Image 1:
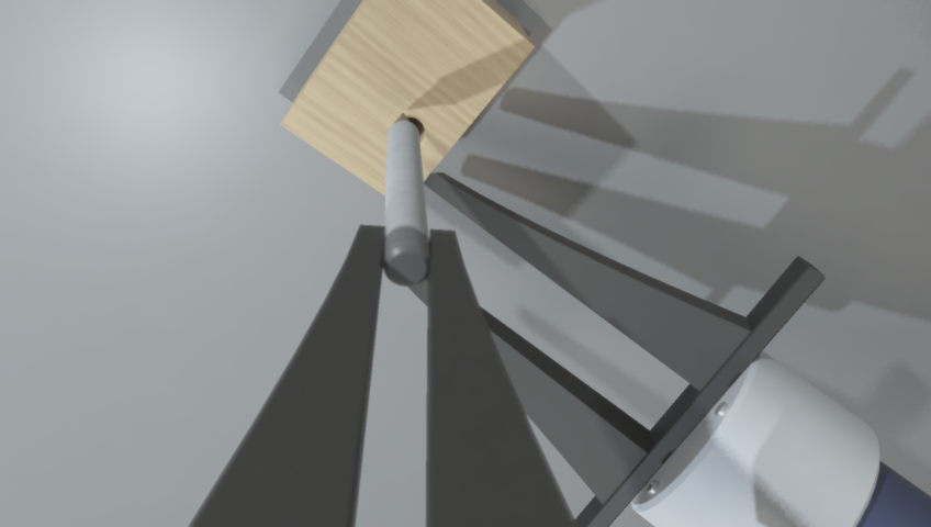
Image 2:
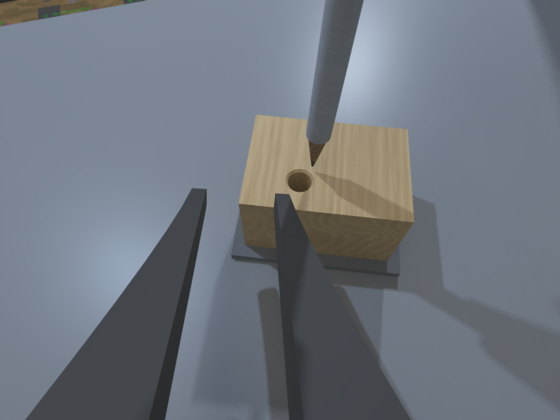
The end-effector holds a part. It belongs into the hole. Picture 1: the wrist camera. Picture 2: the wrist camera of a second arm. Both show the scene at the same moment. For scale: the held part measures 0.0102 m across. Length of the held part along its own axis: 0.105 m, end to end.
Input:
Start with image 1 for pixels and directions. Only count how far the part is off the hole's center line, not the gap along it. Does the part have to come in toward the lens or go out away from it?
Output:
out
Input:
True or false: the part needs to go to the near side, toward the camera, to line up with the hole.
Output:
False
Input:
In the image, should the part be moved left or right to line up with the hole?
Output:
Right
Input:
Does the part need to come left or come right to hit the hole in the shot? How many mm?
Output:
Right, 2.9 mm
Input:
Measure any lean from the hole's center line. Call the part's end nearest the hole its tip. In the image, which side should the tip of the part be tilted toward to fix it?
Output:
Right
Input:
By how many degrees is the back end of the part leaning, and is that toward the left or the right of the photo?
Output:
2°, toward the right.
